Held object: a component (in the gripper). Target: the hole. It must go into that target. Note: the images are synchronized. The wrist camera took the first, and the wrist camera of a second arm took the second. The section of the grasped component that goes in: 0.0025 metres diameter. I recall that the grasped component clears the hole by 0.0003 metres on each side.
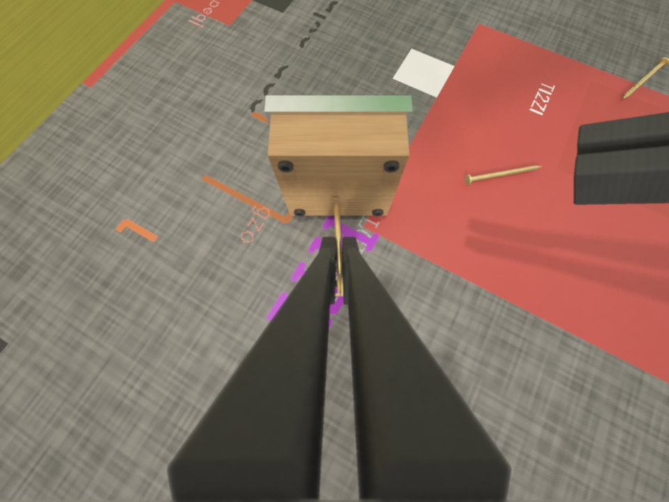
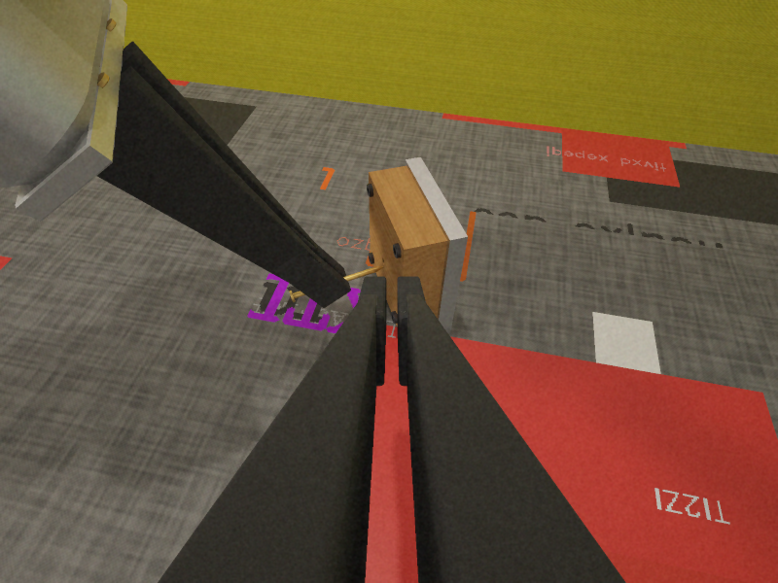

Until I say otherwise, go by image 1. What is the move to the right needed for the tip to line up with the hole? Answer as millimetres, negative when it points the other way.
-0.5
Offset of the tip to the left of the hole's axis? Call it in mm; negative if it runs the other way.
-0.5
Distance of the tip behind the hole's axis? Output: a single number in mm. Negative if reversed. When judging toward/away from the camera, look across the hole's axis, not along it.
3.1
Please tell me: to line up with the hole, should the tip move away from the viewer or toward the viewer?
Toward
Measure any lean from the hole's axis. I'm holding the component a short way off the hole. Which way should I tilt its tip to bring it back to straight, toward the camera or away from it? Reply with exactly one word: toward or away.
away
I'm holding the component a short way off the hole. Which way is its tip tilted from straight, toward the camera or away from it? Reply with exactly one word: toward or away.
toward
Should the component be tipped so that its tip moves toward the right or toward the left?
Its tip should move toward the right.
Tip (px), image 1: [336, 200]
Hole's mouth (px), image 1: [335, 197]
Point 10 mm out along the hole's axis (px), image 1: [335, 217]
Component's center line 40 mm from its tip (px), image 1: [340, 287]
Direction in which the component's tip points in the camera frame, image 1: [-0.04, -0.98, 0.19]
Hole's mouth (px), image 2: [383, 261]
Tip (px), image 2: [383, 267]
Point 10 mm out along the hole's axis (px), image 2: [362, 265]
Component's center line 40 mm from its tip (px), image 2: [299, 294]
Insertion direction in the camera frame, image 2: [0.96, -0.21, 0.20]
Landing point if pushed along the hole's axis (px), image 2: [383, 266]
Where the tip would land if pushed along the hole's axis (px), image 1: [336, 200]
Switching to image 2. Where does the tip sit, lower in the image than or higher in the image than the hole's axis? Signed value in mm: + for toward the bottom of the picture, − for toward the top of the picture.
2.5
